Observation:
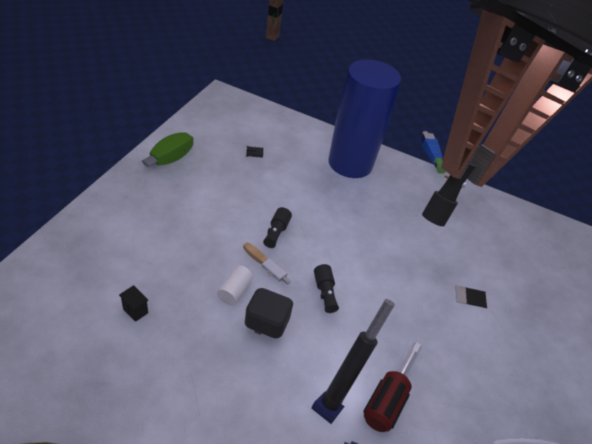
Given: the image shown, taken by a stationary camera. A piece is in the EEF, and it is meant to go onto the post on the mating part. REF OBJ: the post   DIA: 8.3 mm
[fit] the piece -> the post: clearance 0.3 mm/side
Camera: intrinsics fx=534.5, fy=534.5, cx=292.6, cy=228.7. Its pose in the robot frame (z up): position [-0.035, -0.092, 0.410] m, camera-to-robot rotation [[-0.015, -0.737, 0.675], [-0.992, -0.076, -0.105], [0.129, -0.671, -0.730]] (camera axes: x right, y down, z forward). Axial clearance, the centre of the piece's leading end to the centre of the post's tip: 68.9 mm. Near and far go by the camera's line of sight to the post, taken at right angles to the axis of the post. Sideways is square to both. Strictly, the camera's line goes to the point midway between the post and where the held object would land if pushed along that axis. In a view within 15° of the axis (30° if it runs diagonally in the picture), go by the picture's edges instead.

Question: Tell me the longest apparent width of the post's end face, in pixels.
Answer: 12 px
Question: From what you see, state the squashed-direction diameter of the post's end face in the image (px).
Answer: 4 px
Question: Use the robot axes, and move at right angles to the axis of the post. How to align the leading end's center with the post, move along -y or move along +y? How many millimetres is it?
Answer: -y, 1 mm
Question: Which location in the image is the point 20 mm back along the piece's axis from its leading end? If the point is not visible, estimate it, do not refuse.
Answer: (447, 195)
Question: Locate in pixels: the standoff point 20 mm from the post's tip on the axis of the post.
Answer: (402, 280)
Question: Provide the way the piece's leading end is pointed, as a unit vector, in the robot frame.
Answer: [-0.37, 0.30, -0.88]
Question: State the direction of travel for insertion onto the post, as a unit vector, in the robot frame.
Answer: [-0.37, 0.30, -0.88]
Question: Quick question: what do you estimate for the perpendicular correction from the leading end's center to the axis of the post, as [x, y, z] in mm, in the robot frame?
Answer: [-4.4, -1.2, 1.4]
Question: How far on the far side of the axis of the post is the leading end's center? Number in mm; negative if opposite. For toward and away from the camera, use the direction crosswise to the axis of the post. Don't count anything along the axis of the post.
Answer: 4
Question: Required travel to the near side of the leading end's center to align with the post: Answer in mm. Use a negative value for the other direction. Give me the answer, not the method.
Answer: 4
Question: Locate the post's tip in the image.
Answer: (389, 302)
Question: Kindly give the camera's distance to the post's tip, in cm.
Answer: 40.4 cm
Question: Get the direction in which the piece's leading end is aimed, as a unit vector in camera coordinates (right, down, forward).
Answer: [-0.40, 0.84, 0.36]
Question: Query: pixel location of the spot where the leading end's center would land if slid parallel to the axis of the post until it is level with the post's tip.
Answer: (387, 298)
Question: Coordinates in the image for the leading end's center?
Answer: (433, 220)
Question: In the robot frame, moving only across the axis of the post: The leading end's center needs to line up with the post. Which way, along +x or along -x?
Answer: -x
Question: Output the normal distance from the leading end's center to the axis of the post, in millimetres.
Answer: 5 mm
